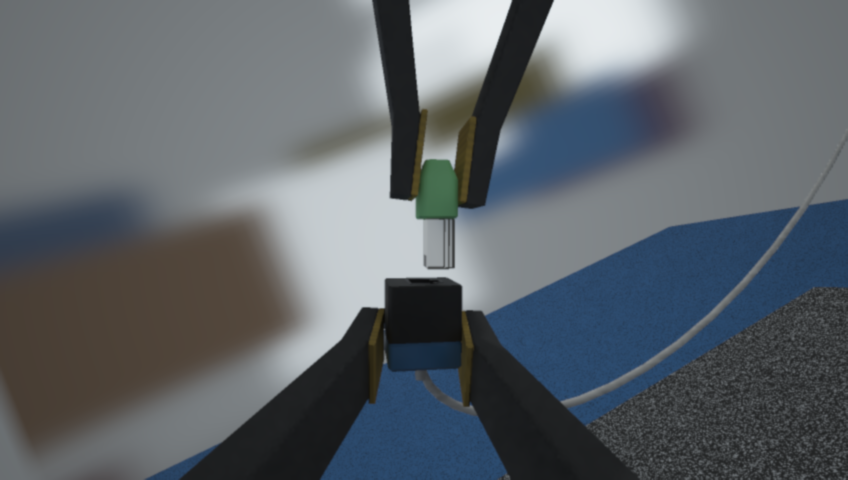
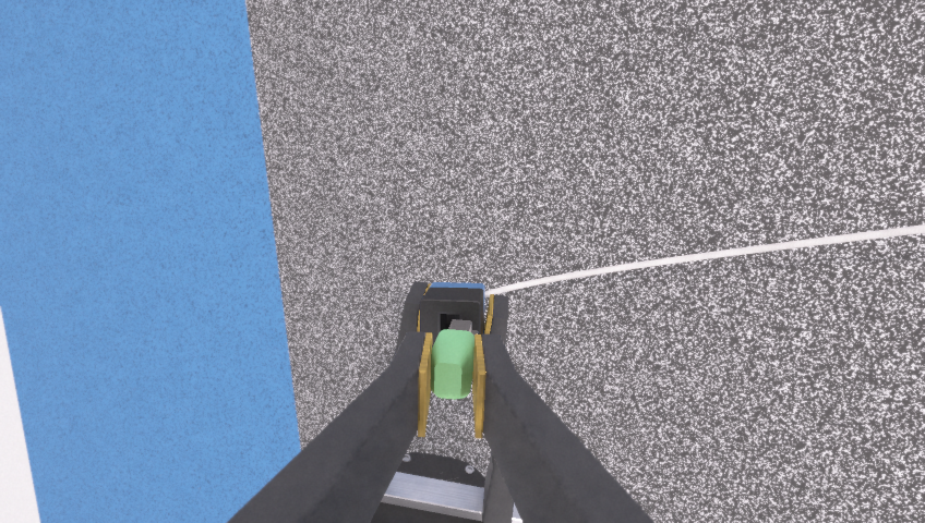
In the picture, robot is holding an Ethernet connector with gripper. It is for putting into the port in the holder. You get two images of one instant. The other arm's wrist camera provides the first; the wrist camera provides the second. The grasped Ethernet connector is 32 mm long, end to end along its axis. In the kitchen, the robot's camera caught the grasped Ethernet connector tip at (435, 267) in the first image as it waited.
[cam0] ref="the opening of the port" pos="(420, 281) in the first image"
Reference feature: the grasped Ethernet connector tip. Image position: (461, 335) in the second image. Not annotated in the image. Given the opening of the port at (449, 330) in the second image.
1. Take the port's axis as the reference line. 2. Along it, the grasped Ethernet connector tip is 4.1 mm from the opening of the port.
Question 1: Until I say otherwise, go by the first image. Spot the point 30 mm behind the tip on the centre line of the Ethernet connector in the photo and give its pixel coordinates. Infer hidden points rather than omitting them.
(435, 169)
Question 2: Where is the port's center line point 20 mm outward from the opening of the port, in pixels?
(420, 215)
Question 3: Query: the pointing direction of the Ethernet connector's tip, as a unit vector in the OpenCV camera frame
[0.00, 1.00, 0.02]
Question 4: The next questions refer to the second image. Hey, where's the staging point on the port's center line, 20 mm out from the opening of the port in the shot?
(440, 354)
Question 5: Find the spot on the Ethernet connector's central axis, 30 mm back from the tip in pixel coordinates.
(449, 377)
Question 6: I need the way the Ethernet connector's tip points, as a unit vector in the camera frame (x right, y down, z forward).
[0.11, -0.22, 0.97]
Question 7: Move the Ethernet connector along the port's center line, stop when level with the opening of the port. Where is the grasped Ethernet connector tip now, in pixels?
(463, 331)
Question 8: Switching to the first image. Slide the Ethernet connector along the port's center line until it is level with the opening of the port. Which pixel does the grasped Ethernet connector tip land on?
(435, 281)
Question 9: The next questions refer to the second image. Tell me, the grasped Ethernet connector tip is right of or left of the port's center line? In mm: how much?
right, 4.4 mm
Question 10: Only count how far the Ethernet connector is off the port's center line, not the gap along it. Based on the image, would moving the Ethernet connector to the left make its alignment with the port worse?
No
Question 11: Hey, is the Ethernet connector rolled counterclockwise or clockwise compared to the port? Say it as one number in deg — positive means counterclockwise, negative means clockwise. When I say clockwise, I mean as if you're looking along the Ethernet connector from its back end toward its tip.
-2
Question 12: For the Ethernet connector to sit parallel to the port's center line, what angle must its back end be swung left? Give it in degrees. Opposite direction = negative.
0
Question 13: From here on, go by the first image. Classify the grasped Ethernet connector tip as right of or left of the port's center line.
right
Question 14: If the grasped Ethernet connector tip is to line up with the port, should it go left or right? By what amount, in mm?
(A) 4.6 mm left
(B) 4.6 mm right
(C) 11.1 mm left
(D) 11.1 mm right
A
